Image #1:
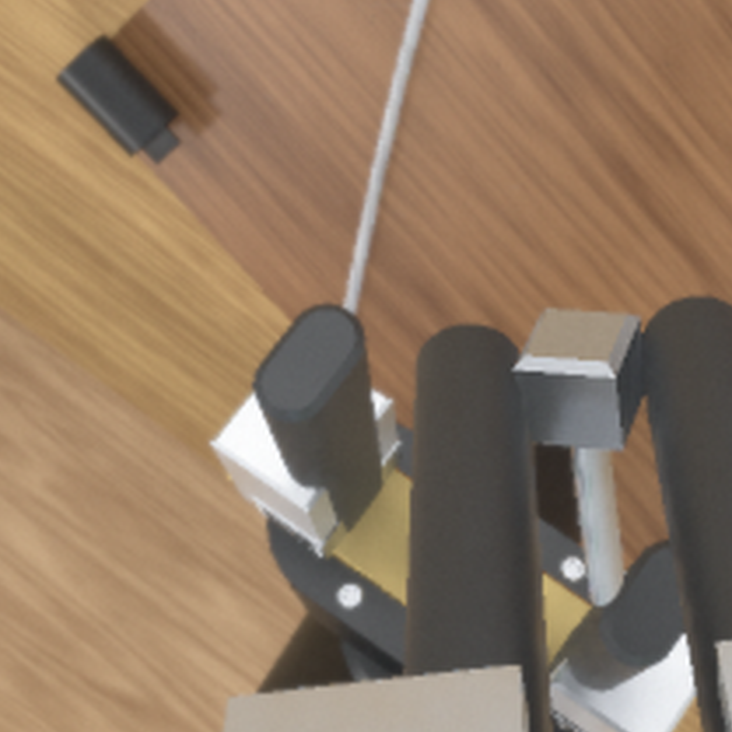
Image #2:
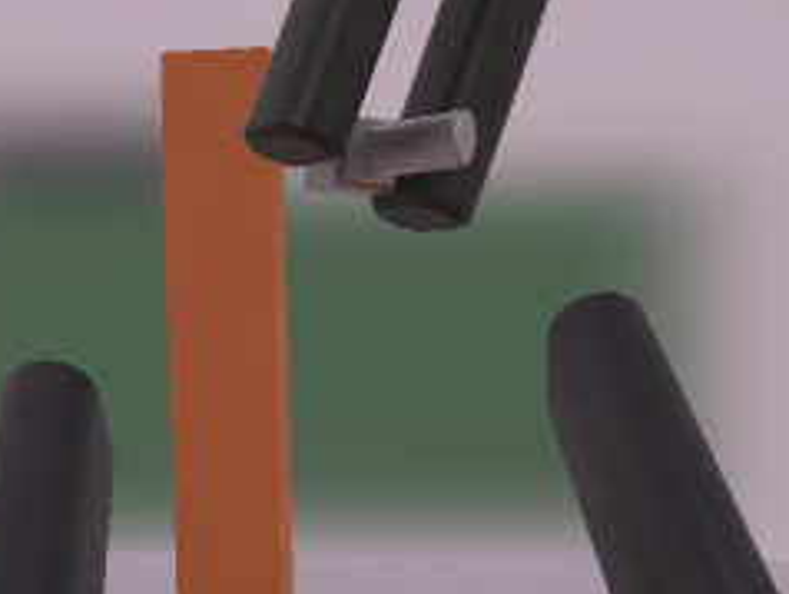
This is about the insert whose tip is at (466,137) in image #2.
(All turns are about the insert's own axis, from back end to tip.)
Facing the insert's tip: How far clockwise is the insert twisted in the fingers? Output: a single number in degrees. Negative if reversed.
-19.1
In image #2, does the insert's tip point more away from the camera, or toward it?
Toward
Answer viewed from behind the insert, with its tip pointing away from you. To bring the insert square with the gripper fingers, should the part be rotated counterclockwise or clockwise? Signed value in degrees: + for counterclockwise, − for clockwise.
19.1
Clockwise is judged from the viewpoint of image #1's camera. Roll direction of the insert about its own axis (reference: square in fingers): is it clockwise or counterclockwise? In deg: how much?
Clockwise, 19.1°
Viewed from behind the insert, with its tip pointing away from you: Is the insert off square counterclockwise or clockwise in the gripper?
Clockwise
